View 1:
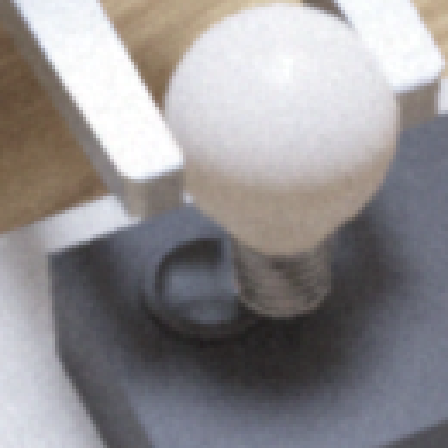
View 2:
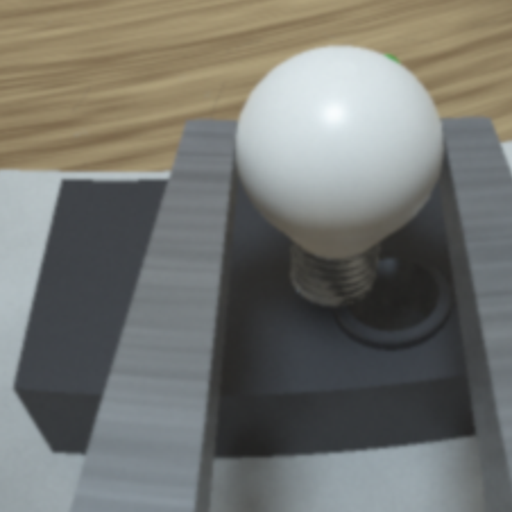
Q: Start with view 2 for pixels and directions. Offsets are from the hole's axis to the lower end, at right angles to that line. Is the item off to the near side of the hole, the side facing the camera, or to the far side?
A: far
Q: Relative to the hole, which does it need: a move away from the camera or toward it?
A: toward
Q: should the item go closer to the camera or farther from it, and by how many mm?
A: closer to the camera, 3.9 mm
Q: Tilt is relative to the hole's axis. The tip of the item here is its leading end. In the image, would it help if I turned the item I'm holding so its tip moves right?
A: Yes
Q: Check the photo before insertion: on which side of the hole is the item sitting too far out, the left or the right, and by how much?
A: The left, 9.2 mm
